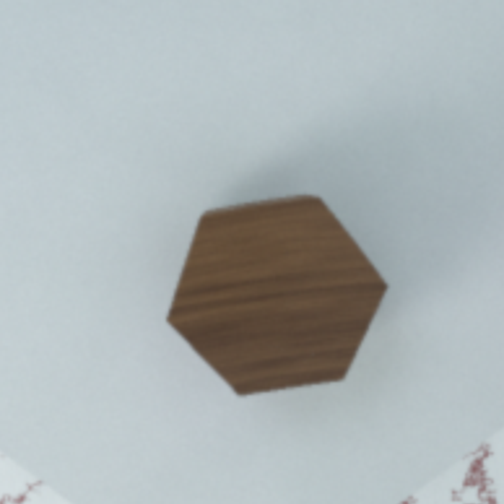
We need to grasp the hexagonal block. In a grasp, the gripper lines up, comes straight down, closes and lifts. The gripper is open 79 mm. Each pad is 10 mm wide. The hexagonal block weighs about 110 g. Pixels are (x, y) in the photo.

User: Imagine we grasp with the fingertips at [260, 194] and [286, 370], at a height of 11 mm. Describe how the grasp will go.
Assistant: It's held firmly, and lifts cleanly.
